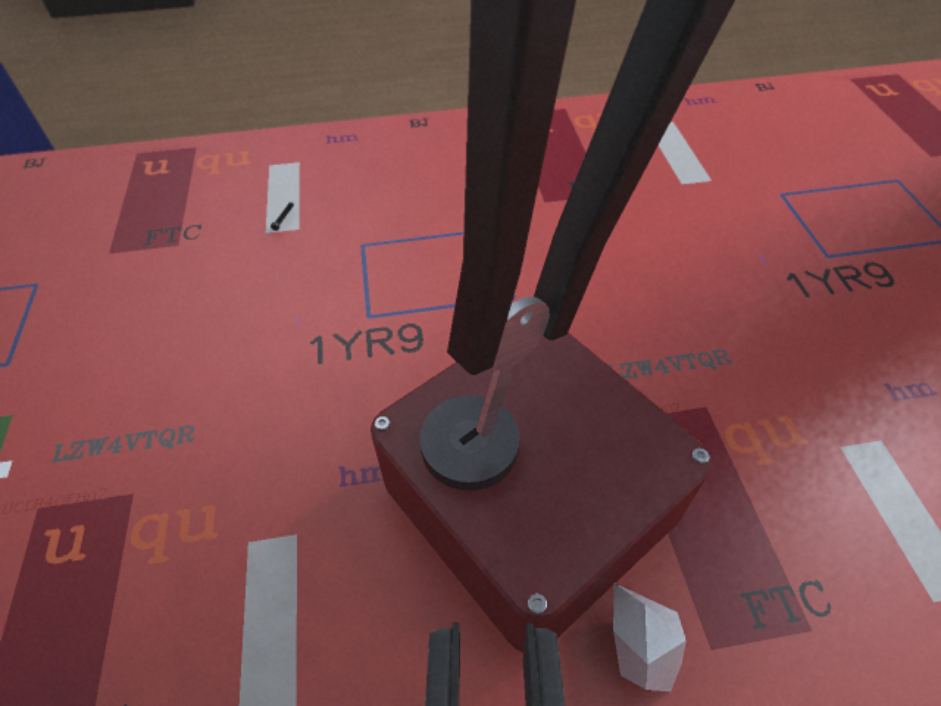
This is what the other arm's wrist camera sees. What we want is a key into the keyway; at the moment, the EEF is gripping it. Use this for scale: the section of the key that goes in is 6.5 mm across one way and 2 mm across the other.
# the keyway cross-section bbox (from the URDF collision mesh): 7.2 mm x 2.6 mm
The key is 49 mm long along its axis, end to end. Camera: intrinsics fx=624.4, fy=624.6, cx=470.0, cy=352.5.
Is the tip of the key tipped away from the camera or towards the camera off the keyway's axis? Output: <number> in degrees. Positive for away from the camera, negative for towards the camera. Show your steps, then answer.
Tip at (484, 434)
30 mm back along its center line: (508, 359)
If it were straight, that would be at (484, 375)
The difference has a component of 19.5 px away from the camera
At about 3.05 px/mm, that's 19.5 / 3.05 = 6.4 mm
Its rear end leans asin(6.4 / 30) = 12° that way, so its tip points towards the camera
=> -12
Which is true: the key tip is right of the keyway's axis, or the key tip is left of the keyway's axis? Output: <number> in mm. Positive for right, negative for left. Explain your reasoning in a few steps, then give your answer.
Tip at (484, 434), keyway at (469, 436)
Gap along the axis ≈ 11.2 mm
Pushed straight in, it lands at (484, 453)
Its miss has a component of 14.3 px right
Scale that way ≈ 3.18 px/mm
Offset = 14.3 / 3.18 = 4.5 mm
=> 4.5
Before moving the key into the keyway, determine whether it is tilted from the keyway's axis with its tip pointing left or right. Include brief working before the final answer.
Tip at (484, 434)
30 mm back along its center line: (508, 359)
If it were straight, that would be at (484, 375)
The difference has a component of 24.3 px right
At about 3.8 px/mm, that's 24.3 / 3.8 = 6.4 mm
Its rear end leans asin(6.4 / 30) = 12° that way, so its tip points left
=> left
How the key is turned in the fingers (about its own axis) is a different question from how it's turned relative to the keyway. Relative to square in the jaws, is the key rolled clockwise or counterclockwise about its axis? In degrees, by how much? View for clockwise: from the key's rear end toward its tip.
0°
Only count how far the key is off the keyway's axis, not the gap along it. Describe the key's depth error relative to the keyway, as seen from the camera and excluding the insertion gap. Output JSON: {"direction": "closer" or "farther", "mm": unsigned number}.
{"direction": "closer", "mm": 6.1}
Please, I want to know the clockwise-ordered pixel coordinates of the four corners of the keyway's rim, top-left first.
(458, 440), (475, 427), (480, 432), (463, 445)
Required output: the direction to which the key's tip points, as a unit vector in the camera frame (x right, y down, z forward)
[-0.20, 0.76, 0.62]
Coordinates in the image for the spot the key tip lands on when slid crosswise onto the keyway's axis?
(469, 417)
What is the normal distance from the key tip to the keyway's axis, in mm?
7.6 mm
